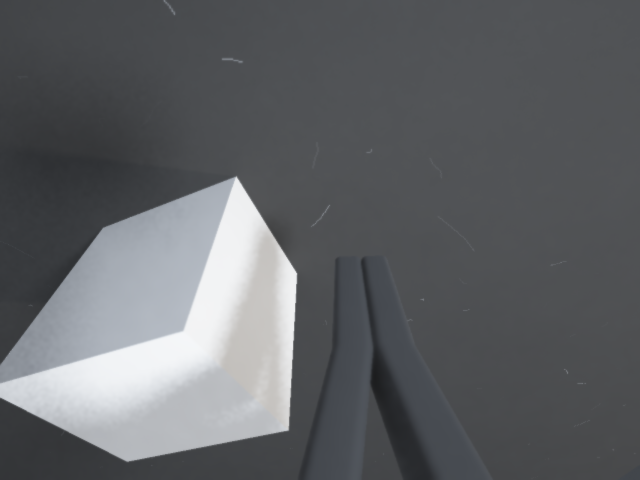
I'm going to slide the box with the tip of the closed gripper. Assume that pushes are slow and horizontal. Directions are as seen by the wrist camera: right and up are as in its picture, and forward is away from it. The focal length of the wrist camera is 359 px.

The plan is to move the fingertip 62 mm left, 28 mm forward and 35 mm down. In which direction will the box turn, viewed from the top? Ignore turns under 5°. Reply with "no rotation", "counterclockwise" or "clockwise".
no rotation

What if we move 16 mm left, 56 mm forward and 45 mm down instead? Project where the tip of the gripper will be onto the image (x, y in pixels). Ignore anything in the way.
[311, 364]

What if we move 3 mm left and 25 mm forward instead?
[344, 271]

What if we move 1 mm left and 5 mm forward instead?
[355, 277]

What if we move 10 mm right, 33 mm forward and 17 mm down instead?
[374, 313]

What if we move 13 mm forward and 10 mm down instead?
[355, 303]

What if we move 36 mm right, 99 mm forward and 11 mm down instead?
[402, 280]

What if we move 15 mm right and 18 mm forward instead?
[396, 273]

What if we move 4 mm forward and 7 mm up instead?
[358, 255]
